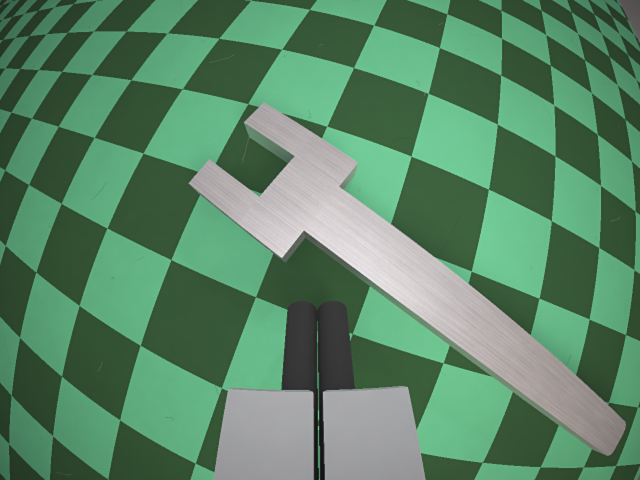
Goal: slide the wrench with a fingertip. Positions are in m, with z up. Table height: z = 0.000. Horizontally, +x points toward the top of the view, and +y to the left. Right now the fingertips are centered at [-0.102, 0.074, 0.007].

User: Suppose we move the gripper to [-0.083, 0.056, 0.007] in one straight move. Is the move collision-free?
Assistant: No.
